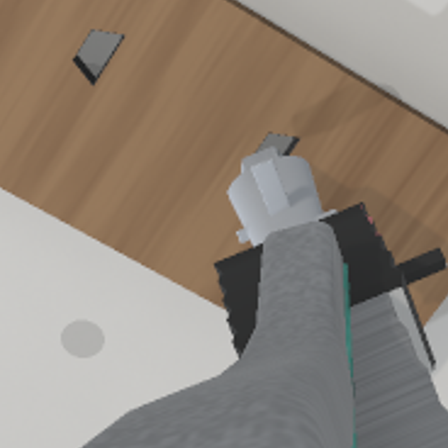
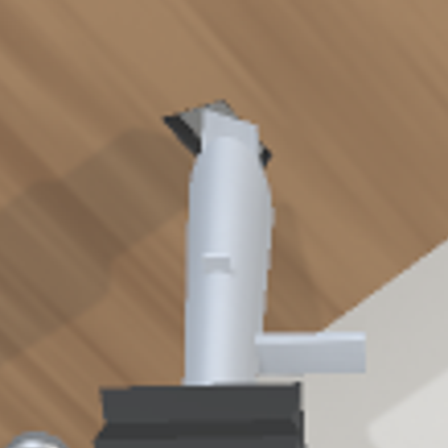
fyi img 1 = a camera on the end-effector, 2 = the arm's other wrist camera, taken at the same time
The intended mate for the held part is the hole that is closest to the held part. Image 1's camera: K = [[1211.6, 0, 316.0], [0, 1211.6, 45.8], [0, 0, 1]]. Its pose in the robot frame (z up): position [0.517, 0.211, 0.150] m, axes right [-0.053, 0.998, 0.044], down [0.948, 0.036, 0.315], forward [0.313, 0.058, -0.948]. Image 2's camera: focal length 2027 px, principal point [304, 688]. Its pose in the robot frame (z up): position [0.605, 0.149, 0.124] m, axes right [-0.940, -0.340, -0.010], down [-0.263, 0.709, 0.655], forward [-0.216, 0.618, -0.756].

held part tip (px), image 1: [261, 162]
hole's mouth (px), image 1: [271, 154]
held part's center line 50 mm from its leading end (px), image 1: [329, 335]
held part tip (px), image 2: [234, 154]
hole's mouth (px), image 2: [224, 145]
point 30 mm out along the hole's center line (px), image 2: [206, 365]
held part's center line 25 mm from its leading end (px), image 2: [220, 386]
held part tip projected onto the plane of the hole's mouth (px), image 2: [236, 130]
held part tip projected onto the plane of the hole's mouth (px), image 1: [261, 152]

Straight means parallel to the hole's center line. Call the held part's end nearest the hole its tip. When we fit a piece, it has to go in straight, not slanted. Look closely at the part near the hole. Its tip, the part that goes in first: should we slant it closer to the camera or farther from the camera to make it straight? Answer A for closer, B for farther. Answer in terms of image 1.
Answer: A

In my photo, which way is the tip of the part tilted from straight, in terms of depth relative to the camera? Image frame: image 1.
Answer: Away from the camera

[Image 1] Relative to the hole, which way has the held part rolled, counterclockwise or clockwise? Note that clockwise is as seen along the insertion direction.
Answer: clockwise

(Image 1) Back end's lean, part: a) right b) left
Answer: a

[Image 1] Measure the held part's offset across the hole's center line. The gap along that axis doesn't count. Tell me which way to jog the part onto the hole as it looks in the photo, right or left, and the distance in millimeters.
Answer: Right, 1 millimeter

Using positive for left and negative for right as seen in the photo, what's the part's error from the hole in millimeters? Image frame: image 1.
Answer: +1 mm

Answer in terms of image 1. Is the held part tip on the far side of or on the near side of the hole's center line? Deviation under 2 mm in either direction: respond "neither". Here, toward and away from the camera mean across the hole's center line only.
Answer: neither

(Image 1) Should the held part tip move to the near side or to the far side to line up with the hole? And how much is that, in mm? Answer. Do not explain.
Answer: 0 mm
